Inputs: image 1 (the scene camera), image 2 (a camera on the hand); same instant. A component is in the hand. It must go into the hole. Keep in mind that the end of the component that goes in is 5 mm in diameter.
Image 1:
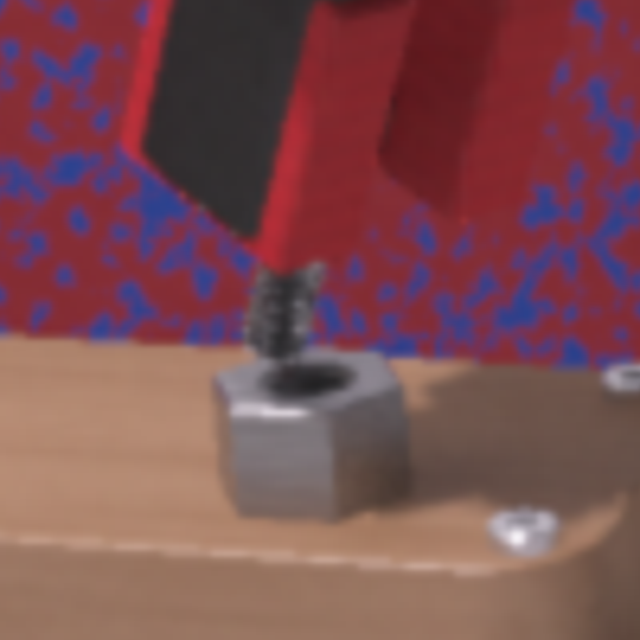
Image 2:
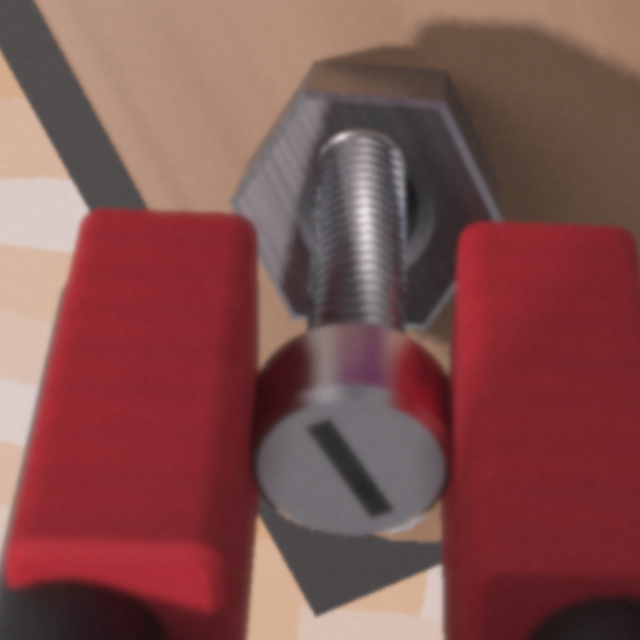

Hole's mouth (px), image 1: [307, 379]
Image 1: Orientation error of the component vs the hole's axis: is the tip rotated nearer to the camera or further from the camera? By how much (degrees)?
14 degrees further
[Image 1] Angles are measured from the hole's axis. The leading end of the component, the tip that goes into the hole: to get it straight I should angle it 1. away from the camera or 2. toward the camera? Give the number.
2
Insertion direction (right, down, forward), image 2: [0.05, -0.32, 0.95]
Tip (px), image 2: [361, 165]
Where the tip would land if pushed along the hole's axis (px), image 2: [363, 156]
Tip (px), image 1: [272, 346]
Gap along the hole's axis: 1.9 mm
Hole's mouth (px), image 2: [365, 214]
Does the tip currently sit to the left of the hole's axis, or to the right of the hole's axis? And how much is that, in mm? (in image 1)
2.5 mm left
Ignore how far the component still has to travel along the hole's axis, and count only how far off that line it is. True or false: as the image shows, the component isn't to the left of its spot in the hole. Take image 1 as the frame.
False
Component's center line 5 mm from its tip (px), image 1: [285, 291]
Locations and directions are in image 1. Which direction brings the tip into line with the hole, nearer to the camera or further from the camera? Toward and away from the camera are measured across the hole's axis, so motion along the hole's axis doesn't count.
Nearer
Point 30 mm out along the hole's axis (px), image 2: [328, 410]
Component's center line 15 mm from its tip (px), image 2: [355, 338]
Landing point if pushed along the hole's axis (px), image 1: [274, 370]
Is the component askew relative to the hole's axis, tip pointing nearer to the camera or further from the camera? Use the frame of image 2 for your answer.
Nearer
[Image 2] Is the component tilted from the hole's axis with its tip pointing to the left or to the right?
Left
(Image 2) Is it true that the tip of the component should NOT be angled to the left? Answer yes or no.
yes
